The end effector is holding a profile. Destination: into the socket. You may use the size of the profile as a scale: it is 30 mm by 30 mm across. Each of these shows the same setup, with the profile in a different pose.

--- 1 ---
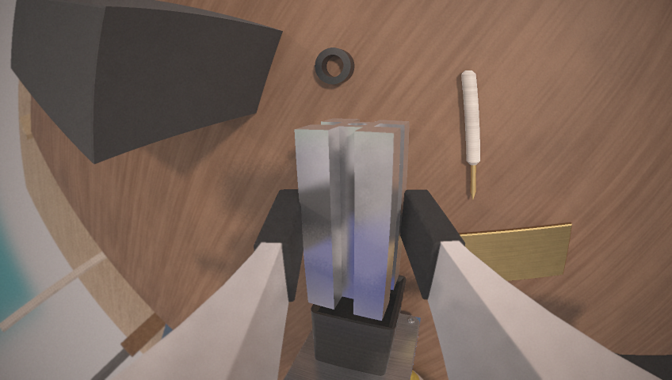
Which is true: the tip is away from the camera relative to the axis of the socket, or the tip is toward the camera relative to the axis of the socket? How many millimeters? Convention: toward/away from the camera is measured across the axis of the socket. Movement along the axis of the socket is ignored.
Toward, 9.9 mm
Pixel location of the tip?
(356, 288)
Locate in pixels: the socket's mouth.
(361, 293)
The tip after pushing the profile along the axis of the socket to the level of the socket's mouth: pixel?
(355, 308)

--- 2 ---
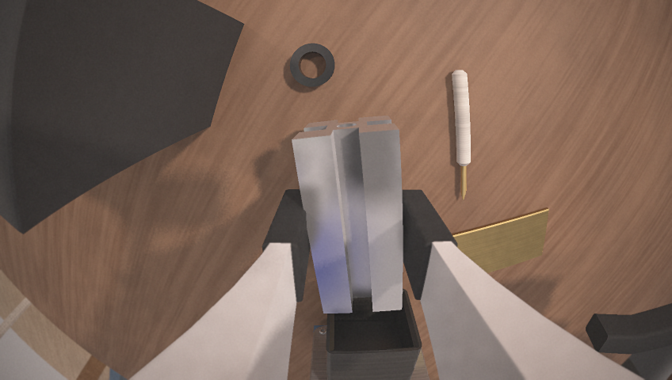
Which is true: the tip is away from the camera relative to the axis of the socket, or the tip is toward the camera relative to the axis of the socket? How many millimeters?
Away, 6.3 mm
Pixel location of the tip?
(362, 287)
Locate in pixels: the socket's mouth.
(371, 318)
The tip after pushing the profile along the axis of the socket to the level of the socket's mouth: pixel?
(361, 307)

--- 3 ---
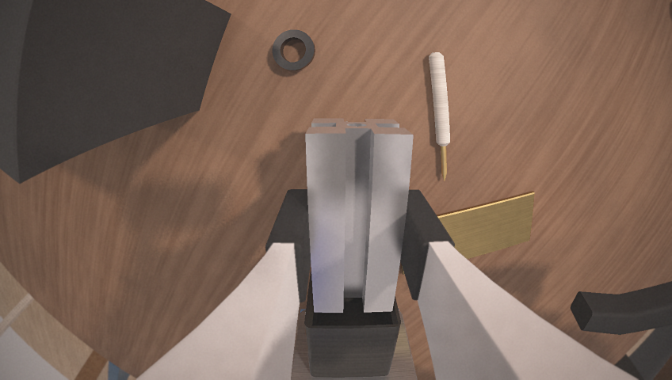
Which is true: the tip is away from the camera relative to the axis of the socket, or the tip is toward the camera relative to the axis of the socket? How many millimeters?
0.0 mm
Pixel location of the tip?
(351, 287)
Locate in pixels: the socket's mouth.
(351, 295)
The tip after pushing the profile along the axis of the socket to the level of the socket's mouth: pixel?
(351, 295)

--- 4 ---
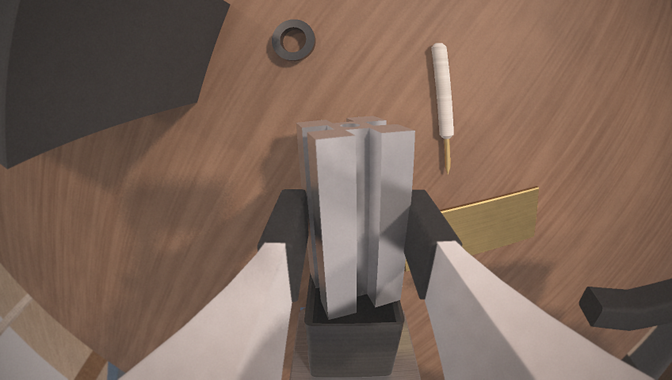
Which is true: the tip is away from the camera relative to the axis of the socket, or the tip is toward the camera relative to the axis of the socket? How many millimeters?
Away, 3.0 mm
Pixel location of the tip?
(352, 286)
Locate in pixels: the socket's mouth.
(353, 292)
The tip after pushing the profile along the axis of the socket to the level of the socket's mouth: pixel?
(352, 287)

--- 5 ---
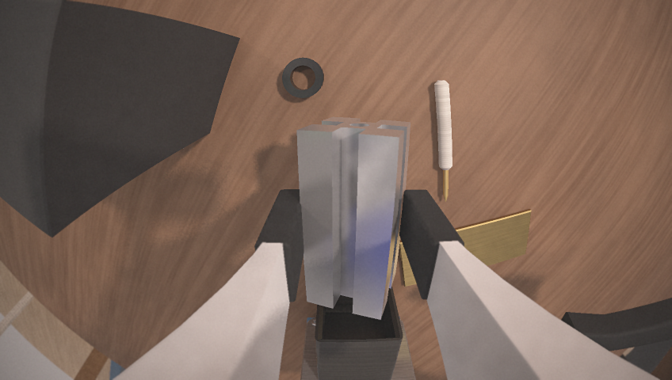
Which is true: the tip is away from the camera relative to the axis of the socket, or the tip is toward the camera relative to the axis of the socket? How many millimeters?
Toward, 3.1 mm
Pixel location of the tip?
(354, 287)
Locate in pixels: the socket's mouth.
(357, 310)
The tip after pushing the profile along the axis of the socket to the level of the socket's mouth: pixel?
(352, 314)

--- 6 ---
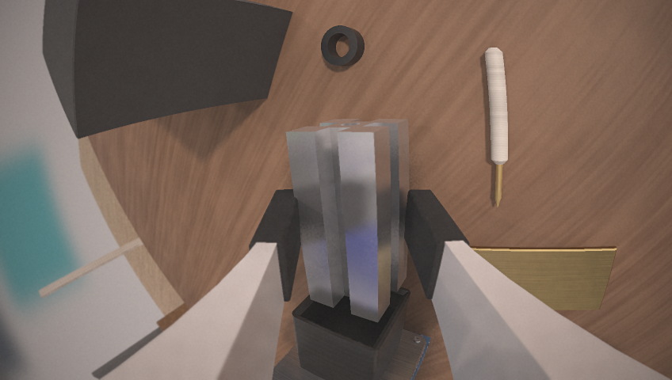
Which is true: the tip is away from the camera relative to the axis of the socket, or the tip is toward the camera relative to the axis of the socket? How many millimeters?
Away, 5.4 mm
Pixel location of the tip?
(360, 288)
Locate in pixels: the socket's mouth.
(354, 303)
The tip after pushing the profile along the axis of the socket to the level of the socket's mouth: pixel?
(359, 294)

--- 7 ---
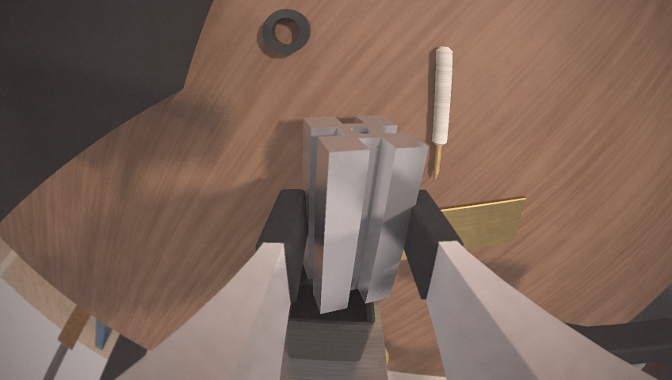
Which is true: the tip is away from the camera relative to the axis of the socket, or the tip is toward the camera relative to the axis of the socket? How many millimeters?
Away, 1.8 mm
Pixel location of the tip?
(344, 279)
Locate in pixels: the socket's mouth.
(330, 287)
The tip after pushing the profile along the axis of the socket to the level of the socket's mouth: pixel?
(342, 286)

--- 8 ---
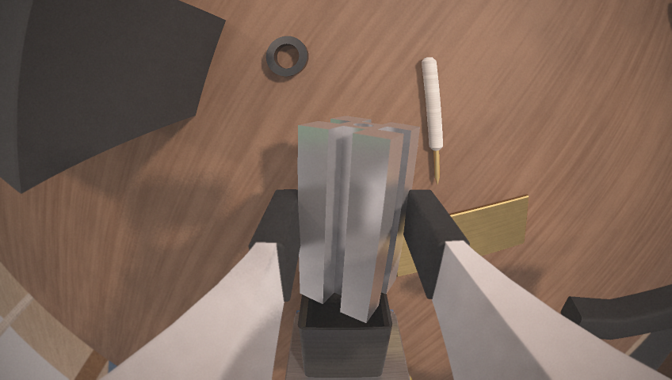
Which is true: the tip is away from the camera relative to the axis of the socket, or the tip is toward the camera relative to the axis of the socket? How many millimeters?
Toward, 1.1 mm
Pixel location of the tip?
(350, 287)
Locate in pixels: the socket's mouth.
(344, 297)
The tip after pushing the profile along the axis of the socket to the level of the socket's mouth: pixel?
(349, 299)
